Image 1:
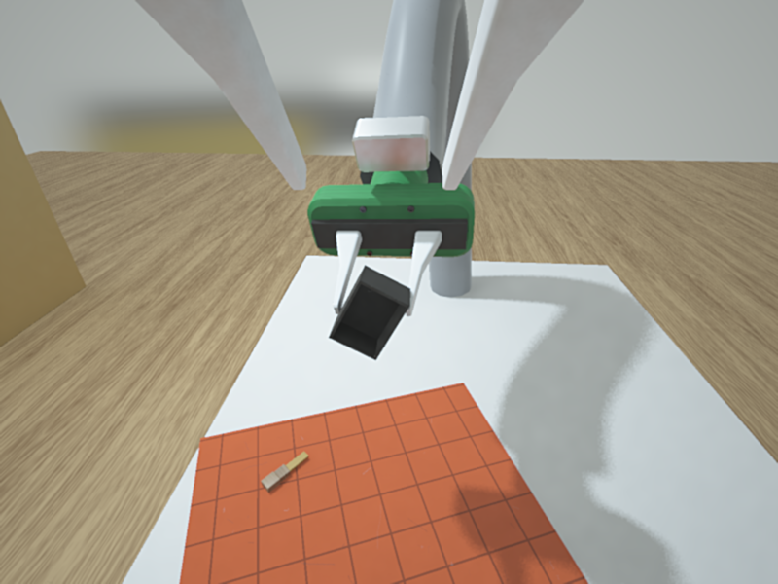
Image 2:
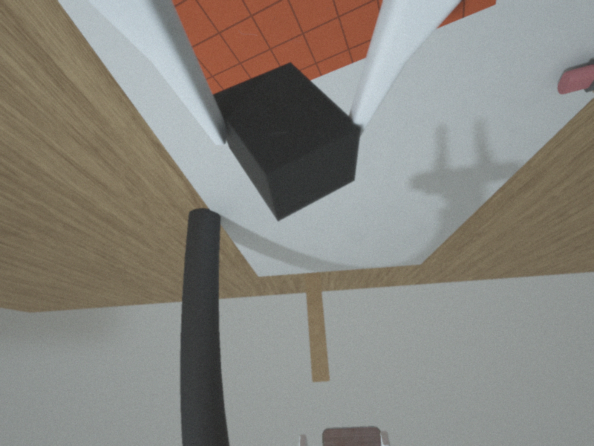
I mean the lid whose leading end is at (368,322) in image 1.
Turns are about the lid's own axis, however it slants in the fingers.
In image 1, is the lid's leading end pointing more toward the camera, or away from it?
toward
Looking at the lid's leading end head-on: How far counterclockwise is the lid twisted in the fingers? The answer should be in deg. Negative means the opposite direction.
-30.2
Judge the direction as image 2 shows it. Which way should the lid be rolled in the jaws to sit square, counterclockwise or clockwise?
clockwise
